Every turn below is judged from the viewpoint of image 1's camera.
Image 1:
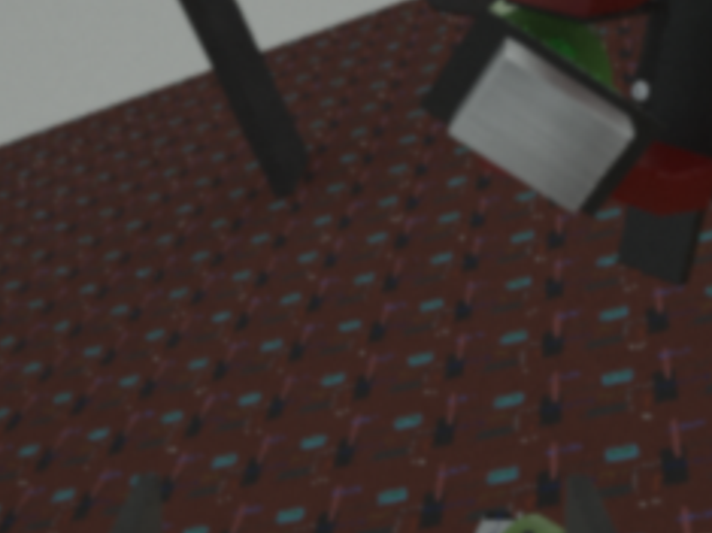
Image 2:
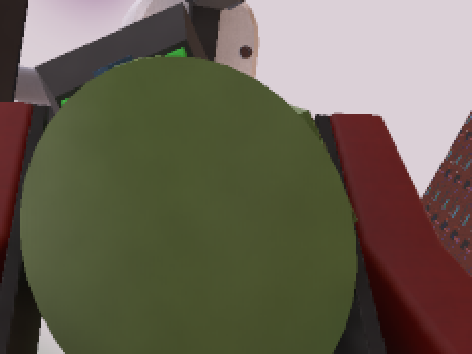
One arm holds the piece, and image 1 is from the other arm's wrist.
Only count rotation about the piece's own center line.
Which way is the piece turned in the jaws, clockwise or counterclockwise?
Clockwise
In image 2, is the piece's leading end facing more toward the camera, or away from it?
Away
